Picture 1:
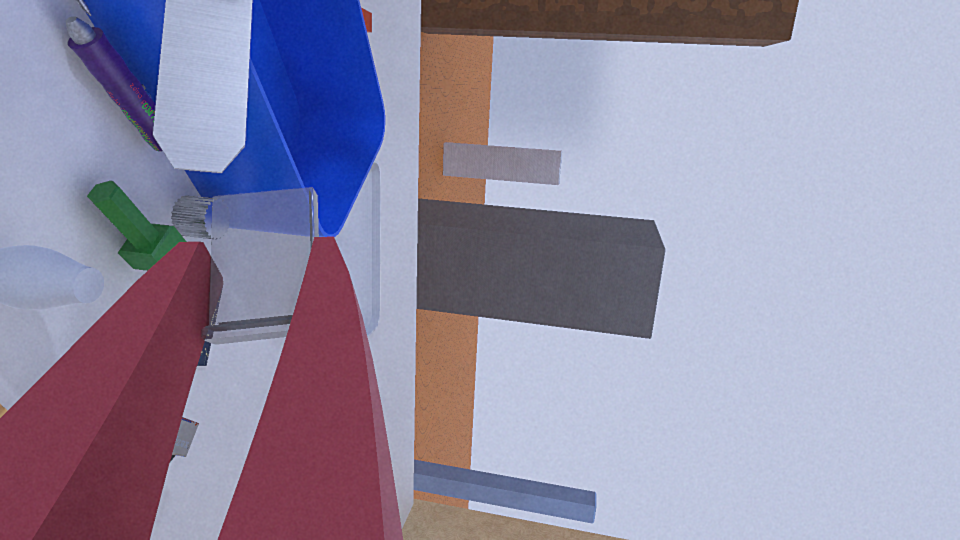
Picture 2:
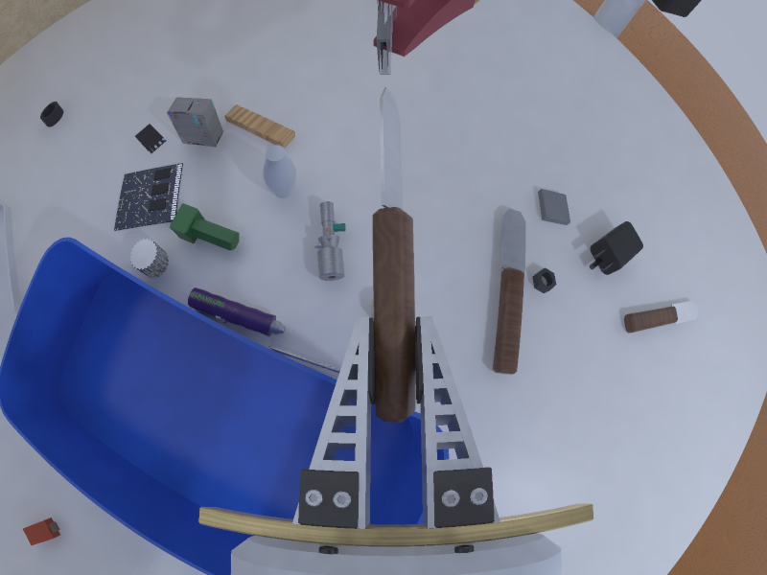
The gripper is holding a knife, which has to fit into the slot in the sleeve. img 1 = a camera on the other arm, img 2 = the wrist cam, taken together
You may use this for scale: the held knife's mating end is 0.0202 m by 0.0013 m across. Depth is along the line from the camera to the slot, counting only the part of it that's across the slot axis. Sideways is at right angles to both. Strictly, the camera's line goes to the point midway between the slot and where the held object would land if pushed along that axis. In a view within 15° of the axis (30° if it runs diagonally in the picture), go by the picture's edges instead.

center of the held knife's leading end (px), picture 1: (198, 170)
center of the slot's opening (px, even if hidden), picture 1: (266, 195)
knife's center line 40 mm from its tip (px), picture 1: (208, 28)
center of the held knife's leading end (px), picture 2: (390, 93)
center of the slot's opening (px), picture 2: (384, 58)
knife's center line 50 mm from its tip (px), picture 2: (392, 207)
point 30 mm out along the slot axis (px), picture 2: (381, 126)
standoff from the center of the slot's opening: 7.1 mm
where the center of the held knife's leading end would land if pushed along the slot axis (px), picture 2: (390, 79)
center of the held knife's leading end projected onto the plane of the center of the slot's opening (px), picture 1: (197, 197)

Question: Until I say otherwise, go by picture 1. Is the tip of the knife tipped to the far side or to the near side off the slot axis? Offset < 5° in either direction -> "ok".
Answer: ok

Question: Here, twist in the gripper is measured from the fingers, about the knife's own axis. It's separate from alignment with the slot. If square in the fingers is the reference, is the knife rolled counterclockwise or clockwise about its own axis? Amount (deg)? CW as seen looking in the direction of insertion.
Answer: counterclockwise, 20°

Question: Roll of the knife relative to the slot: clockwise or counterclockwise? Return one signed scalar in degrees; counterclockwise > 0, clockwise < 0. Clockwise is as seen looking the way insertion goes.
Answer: +20
